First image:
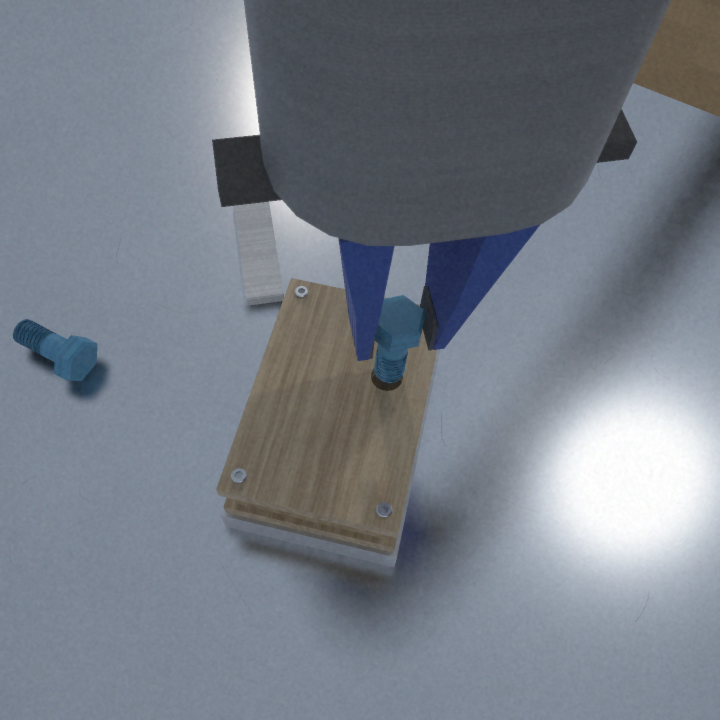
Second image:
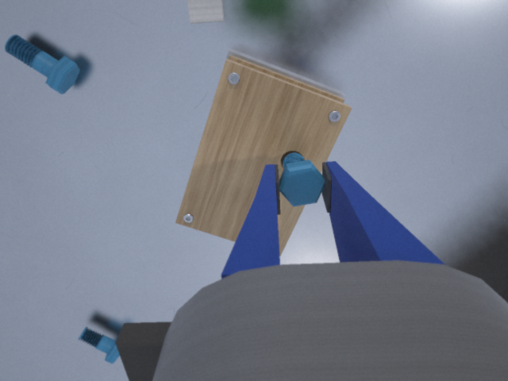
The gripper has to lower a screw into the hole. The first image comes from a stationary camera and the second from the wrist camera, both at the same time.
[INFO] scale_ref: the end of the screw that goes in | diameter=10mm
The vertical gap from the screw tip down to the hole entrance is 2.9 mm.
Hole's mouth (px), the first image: (386, 376)
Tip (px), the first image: (389, 370)
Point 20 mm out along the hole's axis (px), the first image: (390, 344)
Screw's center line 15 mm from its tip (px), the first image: (393, 344)
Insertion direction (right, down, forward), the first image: [-0.03, 0.51, 0.86]
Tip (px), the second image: (294, 163)
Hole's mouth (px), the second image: (292, 161)
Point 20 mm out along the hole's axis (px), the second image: (295, 179)
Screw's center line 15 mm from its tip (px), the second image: (298, 174)
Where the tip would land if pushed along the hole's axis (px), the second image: (293, 160)
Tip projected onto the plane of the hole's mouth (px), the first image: (388, 375)
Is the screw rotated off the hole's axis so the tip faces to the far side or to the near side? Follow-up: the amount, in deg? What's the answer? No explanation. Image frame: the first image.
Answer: 5° to the near side
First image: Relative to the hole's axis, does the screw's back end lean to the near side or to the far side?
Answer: Far side
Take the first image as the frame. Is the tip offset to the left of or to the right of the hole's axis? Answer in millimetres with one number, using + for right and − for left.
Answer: 0.4
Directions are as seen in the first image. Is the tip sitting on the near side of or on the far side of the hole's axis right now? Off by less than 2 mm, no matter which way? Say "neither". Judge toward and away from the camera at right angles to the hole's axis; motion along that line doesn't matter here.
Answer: neither
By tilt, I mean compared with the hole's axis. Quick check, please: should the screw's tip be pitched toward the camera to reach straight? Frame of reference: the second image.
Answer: Yes
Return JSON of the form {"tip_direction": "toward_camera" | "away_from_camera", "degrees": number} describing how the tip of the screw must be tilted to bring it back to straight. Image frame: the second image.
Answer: {"tip_direction": "toward_camera", "degrees": 4}
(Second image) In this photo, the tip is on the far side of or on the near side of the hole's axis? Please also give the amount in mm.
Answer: 0.3 mm to the near side
